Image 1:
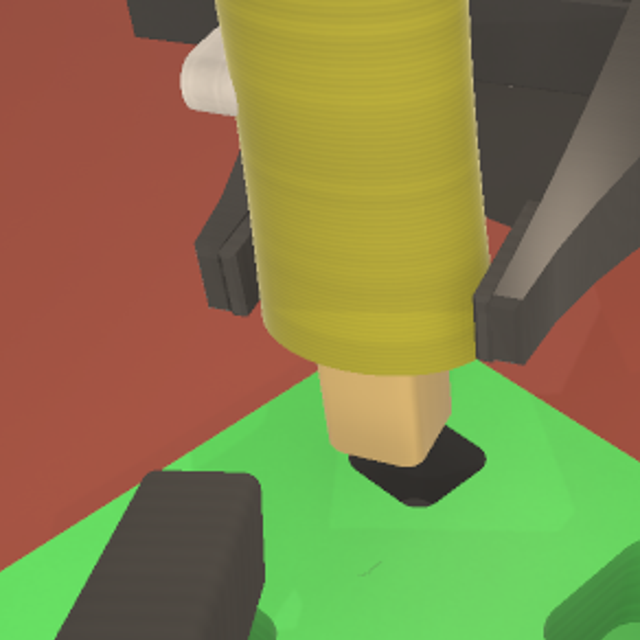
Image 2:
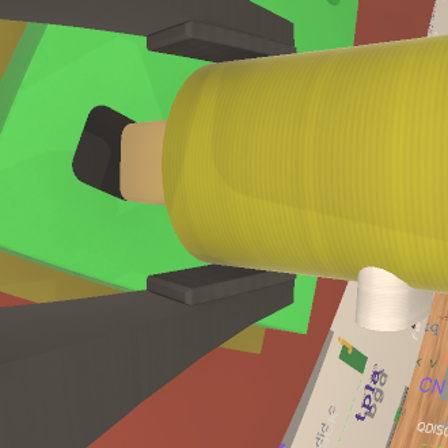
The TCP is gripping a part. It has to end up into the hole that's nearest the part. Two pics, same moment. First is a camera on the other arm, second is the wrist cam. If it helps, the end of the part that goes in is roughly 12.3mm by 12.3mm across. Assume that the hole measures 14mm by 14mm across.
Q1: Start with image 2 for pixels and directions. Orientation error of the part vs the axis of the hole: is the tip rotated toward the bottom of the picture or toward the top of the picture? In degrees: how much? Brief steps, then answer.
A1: Tip at (151,163)
30 mm back along its center line: (297,163)
If it were straight, that would be at (295,138)
The difference has a component of 25.1 px toward the bottom of the picture
At about 8.52 px/mm, that's 25.1 / 8.52 = 2.9 mm
Its back end leans asin(2.9 / 30) = 6° that way, so its tip points toward the top of the picture
=> up, 6 degrees

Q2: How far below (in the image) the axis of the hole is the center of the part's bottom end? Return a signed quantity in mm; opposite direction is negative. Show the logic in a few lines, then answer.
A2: Tip at (151,163), hole at (115,153)
Gap along the axis ≈ 6.7 mm
Pushed straight in, it lands at (129,167)
Its miss has a component of 16.5 px toward the bottom of the picture
Scale that way ≈ 5.82 px/mm
Offset = 16.5 / 5.82 = 2.8 mm
=> 2.8

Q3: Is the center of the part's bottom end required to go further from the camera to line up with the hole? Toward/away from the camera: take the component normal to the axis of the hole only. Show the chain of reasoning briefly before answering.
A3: Image 2: tip at (151,163), hole at (115,153)
Image 1: tip at (391,428), hole at (417,458)
Let g be the gap along the axis, d the offset away from image 2's camera, and s the offset downward in image 2
s ≈ 2.8 mm
In image 2 it looks 5.4 mm out along the axis: 0.51 g + 0.86 d - 0.03 s = 5.4
In image 1 it looks 3.5 mm out along the axis: 0.72 g - 0.69 d + 0.12 s = 3.5
Solving: g = 6.7 mm, d = 2.4 mm
=> no

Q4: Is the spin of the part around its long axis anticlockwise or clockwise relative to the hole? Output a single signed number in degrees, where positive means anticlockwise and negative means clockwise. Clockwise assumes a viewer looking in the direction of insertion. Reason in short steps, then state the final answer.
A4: Across its tip, its midline runs from (150,199) to (152,127)
Matched to the hole, that would run from (139,196) to (162,130)
So it's rolled about 21° anticlockwise
=> 21

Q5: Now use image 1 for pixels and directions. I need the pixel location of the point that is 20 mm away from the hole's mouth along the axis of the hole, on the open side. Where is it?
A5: (420,332)

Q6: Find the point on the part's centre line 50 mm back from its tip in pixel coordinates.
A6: (343,26)

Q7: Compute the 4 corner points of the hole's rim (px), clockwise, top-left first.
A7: (338,457), (416,404), (496,458), (419,515)

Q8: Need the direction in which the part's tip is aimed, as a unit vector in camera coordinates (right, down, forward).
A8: [0.05, 0.67, 0.74]

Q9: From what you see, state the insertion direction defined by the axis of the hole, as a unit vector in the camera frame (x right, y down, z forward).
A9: [-0.05, 0.65, 0.76]

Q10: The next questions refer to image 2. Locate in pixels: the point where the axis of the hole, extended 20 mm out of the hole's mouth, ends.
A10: (186,136)

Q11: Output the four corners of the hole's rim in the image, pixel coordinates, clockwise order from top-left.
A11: (94,99), (157,133), (136,205), (67,175)

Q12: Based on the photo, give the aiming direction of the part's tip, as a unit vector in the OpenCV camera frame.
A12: [-0.70, 0.00, 0.71]

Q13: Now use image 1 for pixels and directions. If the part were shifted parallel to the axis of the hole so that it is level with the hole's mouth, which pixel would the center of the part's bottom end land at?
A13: (391,468)
